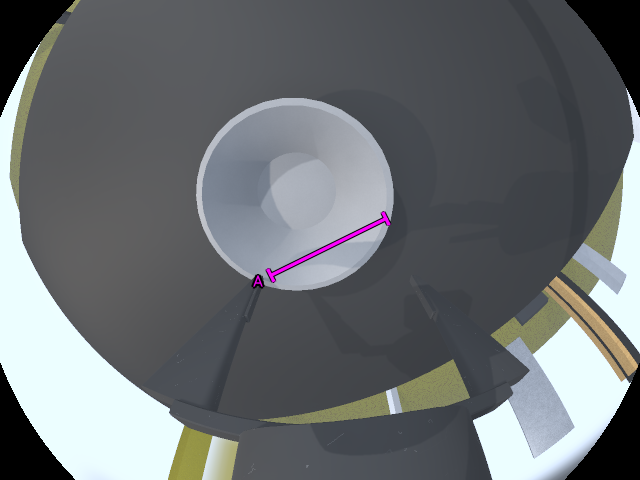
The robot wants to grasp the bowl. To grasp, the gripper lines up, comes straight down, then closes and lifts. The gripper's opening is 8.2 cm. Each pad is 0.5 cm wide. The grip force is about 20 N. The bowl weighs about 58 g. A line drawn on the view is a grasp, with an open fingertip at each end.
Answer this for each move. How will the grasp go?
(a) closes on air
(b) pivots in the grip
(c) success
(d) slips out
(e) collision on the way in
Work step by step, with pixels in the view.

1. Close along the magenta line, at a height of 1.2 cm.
Open fingertips: (270, 275) and (385, 218)
Way in: clear.
The fingers overlap it by 2.0 cm from their tips.
They meet a corner or a slope.
That's too steep for friction to hold.
Answer: d
